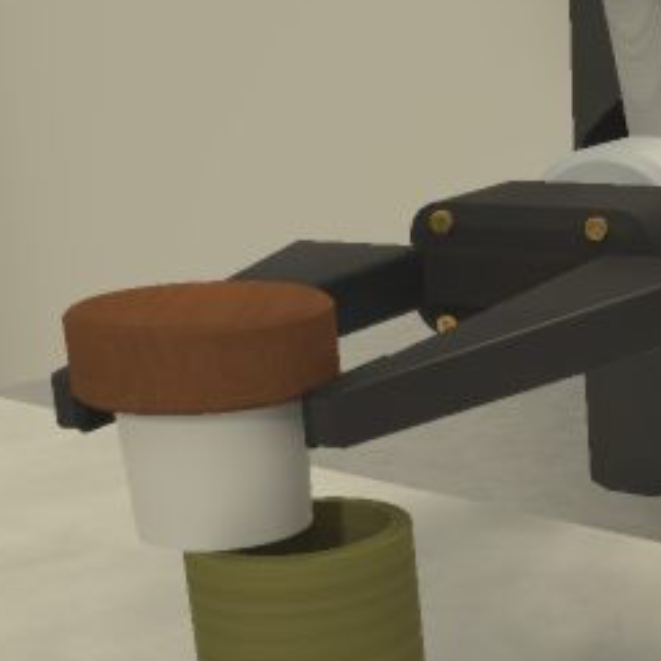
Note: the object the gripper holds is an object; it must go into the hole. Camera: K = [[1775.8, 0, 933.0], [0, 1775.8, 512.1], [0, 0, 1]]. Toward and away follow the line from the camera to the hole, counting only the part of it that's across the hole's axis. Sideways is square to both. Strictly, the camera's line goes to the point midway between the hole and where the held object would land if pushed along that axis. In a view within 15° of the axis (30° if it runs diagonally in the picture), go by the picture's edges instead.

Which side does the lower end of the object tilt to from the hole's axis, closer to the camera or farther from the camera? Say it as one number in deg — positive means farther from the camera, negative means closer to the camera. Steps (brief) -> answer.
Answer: If it were straight, the object would be seen about 74° from end-on
It's seen about 73° from end-on
Its upper end leans 74 - 73 = 1° closer to the camera, so its lower end points farther from the camera
Answer: 1

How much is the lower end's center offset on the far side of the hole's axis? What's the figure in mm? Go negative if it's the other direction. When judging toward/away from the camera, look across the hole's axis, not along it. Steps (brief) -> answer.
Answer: Lower end at (226, 525), hole at (298, 527)
Gap along the axis ≈ 0.4 mm
Pushed straight in, it lands at (226, 527)
Its miss has a component of 8.0 px farther from the camera
Scale that way ≈ 1.86 px/mm
Offset = 8.0 / 1.86 = 4.3 mm
Answer: 4.3

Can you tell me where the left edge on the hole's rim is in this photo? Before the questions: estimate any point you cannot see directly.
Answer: (203, 537)

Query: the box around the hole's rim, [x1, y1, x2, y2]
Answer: [203, 501, 390, 555]

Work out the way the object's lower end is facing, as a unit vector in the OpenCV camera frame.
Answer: [-0.01, 0.95, 0.30]

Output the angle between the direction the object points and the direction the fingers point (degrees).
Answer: 90

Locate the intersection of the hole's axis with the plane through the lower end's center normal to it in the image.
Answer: (298, 525)
